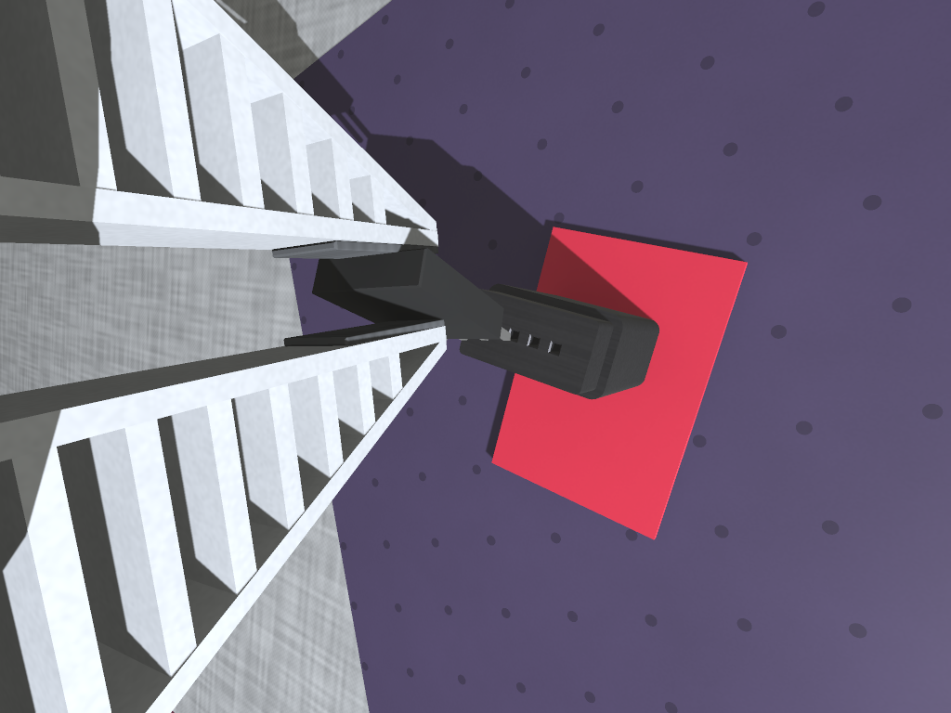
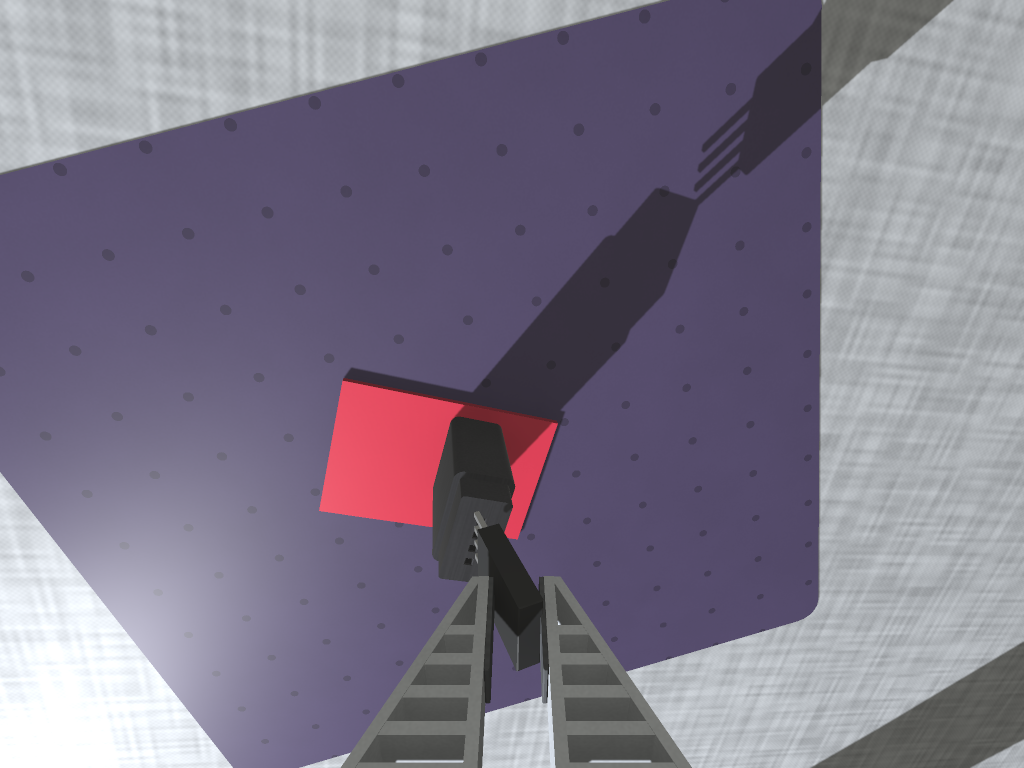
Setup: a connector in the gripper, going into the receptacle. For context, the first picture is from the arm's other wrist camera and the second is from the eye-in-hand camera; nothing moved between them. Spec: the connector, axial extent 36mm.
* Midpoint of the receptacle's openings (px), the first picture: [523, 338]
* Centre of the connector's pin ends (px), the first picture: [475, 336]
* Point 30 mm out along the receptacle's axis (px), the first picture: [443, 337]
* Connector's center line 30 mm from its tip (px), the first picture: [390, 286]
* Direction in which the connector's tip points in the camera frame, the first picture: [0.45, 0.24, 0.86]
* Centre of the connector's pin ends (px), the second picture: [476, 534]
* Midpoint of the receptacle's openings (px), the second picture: [475, 542]
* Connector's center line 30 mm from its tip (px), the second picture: [519, 616]
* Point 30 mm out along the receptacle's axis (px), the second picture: [482, 621]
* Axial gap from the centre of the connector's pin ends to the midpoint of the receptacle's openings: 6.9 mm
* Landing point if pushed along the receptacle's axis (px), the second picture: [475, 519]
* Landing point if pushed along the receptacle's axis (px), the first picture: [491, 337]
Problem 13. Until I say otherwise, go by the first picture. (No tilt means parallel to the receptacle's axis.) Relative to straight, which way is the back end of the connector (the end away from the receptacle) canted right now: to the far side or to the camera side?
Camera side
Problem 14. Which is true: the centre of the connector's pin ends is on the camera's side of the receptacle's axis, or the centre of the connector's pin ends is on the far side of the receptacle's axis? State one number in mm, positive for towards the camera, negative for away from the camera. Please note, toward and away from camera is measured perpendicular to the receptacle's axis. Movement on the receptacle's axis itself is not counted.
-8.2
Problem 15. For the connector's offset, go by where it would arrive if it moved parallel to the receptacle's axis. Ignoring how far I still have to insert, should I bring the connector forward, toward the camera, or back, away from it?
I should bring it forward.
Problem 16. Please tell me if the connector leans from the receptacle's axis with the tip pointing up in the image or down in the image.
Down
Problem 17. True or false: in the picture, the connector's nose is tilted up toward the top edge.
False
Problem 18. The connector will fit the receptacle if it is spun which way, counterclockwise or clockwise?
clockwise
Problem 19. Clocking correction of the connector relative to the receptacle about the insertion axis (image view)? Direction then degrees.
CW 16 deg
